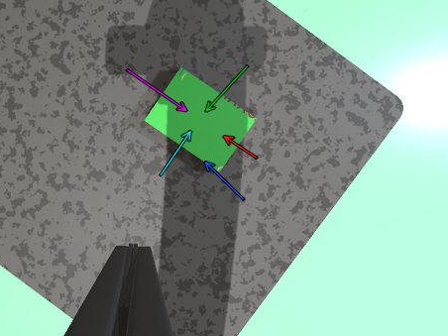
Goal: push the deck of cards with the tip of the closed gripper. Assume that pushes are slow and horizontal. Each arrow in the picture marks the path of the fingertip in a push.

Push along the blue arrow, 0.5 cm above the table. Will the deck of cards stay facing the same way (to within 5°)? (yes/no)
no
